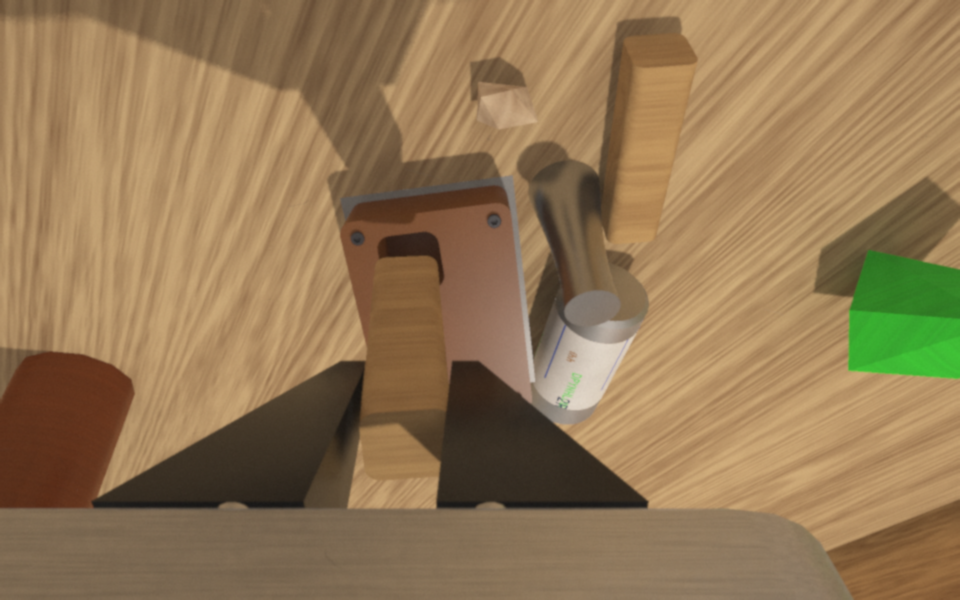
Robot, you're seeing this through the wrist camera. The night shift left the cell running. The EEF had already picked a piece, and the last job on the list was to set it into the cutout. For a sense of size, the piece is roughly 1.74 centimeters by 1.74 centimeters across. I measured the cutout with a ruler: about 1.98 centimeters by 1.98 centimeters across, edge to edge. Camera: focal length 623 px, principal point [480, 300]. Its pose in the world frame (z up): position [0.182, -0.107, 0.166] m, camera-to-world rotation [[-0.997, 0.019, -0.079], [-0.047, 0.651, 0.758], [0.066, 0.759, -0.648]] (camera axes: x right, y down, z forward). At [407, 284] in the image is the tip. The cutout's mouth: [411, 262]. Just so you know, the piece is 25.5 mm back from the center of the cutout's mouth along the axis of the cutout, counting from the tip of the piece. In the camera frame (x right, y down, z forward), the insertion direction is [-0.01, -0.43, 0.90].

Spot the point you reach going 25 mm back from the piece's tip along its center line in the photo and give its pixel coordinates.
[407, 333]

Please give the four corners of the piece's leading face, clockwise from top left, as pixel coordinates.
[373, 258], [437, 255], [439, 309], [378, 312]

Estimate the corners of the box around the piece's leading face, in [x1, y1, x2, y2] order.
[373, 255, 439, 312]

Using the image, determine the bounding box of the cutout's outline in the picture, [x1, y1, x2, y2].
[374, 229, 446, 294]

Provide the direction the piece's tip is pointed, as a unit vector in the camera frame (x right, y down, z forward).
[-0.10, -0.50, 0.86]

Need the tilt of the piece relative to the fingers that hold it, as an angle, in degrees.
6

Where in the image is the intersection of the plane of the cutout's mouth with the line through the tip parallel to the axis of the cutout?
[414, 251]

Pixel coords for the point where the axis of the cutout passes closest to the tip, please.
[403, 296]

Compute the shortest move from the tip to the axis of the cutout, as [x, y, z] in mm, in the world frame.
[1.2, 3.5, 1.5]

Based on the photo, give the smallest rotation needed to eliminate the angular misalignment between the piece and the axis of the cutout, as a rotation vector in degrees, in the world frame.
[5, 5, 2]

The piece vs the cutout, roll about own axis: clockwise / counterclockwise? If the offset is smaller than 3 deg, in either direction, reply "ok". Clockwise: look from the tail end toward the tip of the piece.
Clockwise

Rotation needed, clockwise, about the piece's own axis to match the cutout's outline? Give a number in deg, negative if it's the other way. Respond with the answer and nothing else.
-7

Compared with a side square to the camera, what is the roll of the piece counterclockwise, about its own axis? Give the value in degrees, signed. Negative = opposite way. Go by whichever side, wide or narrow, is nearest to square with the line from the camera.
+3

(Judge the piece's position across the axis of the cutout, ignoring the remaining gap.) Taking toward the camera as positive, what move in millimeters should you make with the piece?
-4 mm

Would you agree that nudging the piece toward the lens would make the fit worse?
Yes

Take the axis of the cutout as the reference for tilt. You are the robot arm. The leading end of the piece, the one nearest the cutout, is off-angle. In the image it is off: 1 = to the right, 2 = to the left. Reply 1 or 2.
2

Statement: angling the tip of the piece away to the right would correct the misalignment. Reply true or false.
true

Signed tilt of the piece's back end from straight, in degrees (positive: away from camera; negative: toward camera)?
+3°

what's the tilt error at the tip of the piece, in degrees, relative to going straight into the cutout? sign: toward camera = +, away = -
+3°

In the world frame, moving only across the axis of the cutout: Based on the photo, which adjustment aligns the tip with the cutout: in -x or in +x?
+x
